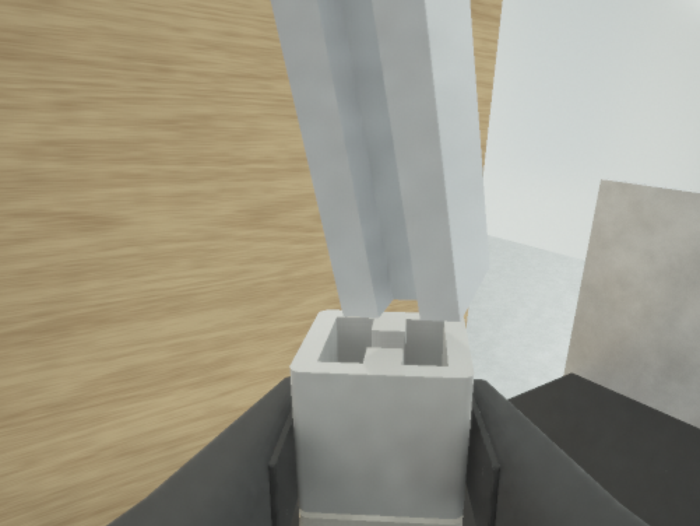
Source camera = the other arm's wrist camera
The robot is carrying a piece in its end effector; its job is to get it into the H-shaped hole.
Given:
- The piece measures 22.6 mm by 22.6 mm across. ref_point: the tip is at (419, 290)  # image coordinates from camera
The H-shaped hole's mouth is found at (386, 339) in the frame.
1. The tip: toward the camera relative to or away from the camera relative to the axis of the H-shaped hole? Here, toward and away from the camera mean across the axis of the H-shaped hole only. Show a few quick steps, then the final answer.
Tip at (419, 290), H-shaped hole at (386, 339)
Gap along the axis ≈ 9.8 mm
Pushed straight in, it lands at (418, 337)
Its miss has a component of 2.7 px away from the camera
Scale that way ≈ 1.89 px/mm
Offset = 2.7 / 1.89 = 1.4 mm
Answer: away
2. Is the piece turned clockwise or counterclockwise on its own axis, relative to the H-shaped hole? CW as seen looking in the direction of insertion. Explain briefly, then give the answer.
Across its tip, its midline runs from (367, 289) to (476, 292)
Matched to the H-shaped hole, that would run from (362, 297) to (477, 283)
So it's rolled about 19° clockwise
Answer: clockwise
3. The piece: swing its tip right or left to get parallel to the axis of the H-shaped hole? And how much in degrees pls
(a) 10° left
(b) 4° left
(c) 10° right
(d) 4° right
a
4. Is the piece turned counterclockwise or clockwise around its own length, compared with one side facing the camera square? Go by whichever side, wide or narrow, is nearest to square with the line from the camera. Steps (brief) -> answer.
Across its tip, its midline runs from (367, 289) to (476, 292)
Square to the camera, that would run from (362, 299) to (477, 281)
So it's rolled about 23° clockwise
Answer: clockwise
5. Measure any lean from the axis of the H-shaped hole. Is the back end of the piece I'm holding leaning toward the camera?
Yes.
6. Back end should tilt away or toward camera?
away
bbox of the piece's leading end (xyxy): [343, 266, 489, 321]
